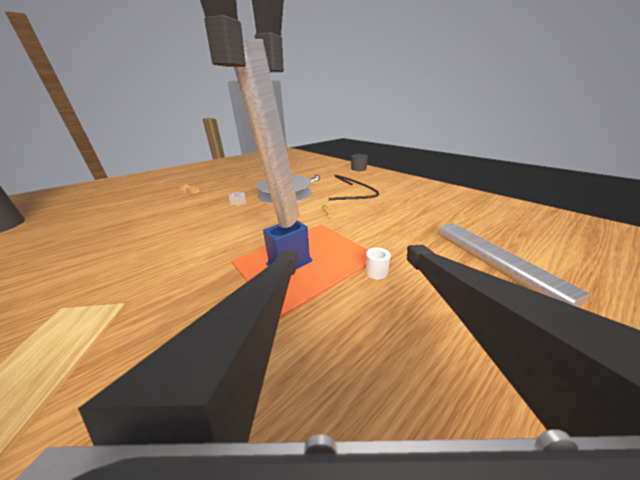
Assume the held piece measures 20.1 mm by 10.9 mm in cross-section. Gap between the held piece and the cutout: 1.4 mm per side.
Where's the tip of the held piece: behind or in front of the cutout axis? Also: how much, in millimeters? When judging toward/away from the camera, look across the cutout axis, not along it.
behind, 1.7 mm

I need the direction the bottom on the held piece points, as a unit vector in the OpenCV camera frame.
[0.13, 0.77, 0.62]

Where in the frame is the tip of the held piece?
(289, 219)

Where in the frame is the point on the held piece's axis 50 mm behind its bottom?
(272, 149)

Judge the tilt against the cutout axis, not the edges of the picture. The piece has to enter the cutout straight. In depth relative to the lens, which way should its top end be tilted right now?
Away from the lens

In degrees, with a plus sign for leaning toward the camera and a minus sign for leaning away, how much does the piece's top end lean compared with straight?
+6°

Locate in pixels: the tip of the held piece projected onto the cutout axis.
(284, 221)

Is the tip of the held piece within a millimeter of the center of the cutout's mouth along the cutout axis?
no

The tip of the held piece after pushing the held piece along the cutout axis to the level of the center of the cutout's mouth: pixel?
(290, 226)

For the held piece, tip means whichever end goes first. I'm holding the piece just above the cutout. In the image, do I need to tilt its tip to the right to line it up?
No

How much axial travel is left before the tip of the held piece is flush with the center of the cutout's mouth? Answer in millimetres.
5.6 mm

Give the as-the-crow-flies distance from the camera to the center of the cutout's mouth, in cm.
17.5 cm

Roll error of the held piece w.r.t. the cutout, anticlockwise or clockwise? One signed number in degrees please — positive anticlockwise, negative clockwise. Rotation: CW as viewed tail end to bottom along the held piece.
28

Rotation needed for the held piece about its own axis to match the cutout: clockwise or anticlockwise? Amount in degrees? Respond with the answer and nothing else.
clockwise, 28°

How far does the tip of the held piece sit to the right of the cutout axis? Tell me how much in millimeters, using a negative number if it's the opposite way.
3.8

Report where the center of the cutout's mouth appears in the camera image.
(285, 228)
